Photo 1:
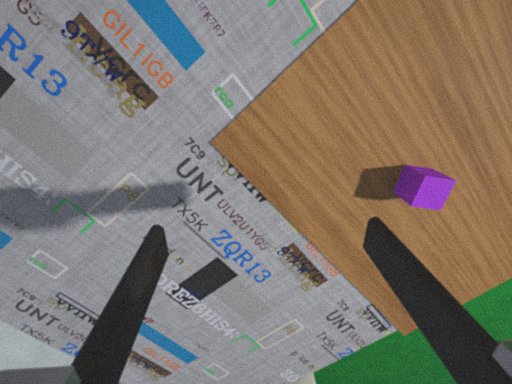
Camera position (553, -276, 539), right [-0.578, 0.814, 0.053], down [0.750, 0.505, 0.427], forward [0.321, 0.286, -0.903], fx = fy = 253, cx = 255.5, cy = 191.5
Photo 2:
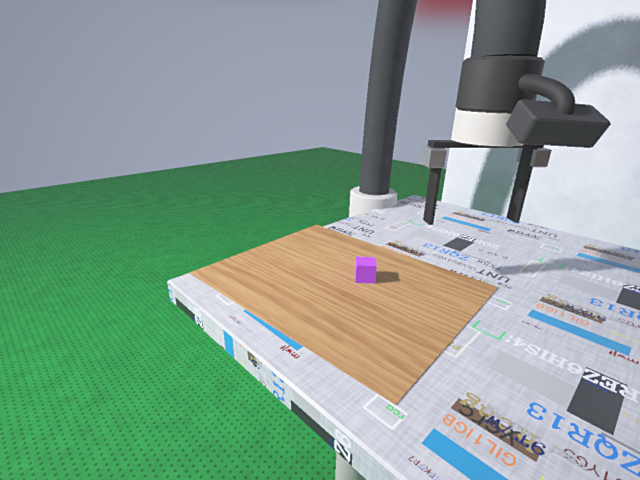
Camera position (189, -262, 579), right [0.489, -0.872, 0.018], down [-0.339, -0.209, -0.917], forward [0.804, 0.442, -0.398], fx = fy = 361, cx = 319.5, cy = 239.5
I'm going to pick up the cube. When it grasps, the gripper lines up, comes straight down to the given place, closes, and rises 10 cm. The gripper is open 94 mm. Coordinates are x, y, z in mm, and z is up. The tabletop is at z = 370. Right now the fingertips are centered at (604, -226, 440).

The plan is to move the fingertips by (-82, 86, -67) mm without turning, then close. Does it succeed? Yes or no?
No

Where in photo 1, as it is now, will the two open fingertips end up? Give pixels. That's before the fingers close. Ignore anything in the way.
(359, 158) and (488, 155)

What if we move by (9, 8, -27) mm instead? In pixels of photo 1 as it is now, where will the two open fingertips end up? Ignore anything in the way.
(185, 230) and (343, 224)

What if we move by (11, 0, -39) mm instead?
(175, 215) and (325, 210)

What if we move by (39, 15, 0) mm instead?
(158, 304) and (332, 295)

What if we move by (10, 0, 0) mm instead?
(157, 256) and (349, 248)

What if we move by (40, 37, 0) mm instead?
(194, 319) and (359, 311)

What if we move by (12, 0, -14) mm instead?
(164, 240) and (337, 233)

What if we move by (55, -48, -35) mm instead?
(67, 233) and (222, 227)
